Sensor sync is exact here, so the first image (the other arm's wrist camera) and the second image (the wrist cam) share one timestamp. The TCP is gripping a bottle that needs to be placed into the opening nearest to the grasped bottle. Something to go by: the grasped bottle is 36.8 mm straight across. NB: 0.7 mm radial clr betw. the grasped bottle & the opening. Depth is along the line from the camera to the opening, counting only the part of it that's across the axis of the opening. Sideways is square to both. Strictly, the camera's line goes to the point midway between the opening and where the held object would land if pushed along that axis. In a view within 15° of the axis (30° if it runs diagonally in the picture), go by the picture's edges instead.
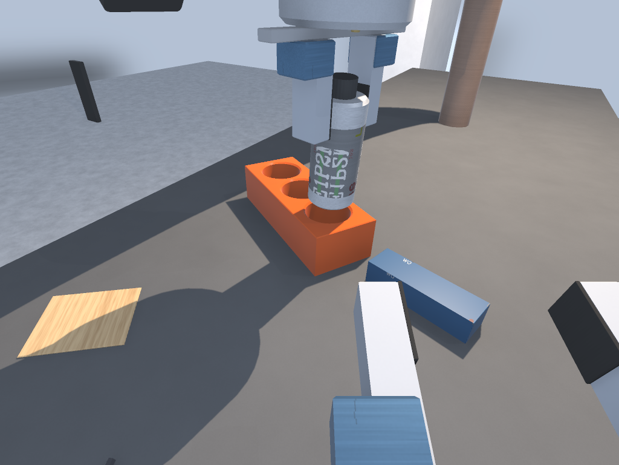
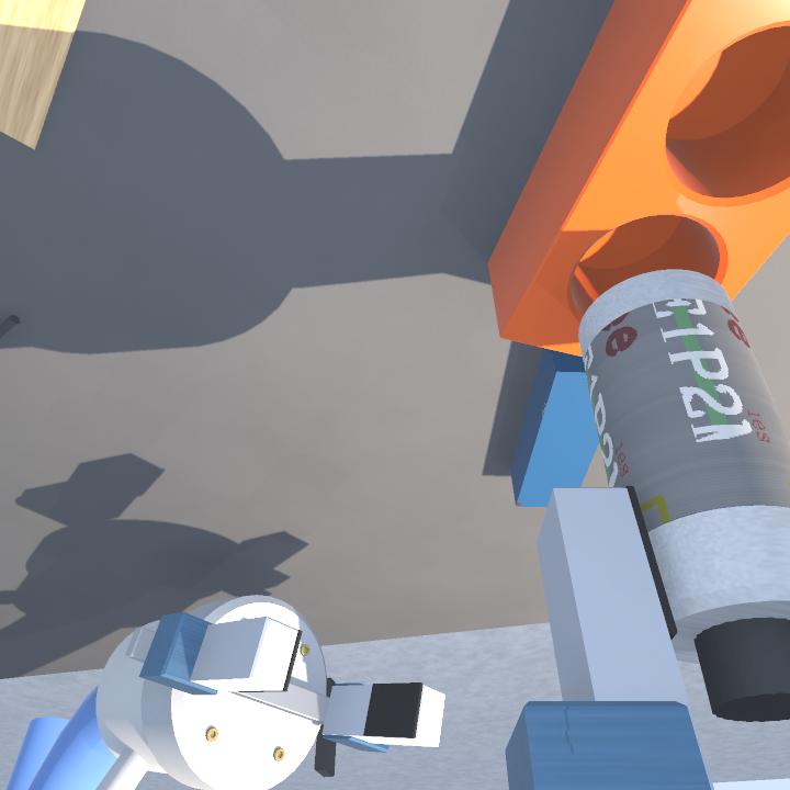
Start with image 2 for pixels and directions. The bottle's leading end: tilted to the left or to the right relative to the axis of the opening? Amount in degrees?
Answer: right, 3°

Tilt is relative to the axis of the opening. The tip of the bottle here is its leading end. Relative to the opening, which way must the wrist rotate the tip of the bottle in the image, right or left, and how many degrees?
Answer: Left, 3 degrees

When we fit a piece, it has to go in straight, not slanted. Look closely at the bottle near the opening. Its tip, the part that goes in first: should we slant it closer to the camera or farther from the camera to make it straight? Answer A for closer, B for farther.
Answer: B

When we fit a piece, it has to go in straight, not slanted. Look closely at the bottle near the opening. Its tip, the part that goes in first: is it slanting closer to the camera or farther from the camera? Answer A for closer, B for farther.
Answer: A

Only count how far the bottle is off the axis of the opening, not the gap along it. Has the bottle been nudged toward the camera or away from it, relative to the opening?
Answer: Away from it

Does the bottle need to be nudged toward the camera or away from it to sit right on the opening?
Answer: Toward it
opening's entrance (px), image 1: x=328, y=210
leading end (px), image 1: x=330, y=198
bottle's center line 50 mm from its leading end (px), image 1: x=337, y=139
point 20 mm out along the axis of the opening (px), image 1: x=329, y=188
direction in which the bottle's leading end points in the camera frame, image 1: [-0.06, 0.79, 0.62]
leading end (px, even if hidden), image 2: x=650, y=319
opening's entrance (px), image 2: x=645, y=281
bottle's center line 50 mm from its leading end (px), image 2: x=702, y=488
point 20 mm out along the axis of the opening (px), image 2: x=666, y=330
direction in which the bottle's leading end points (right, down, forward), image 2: [0.03, -0.77, 0.63]
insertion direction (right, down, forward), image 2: [0.00, -0.73, 0.68]
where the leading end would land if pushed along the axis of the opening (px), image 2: x=638, y=289
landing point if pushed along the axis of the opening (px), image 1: x=329, y=211
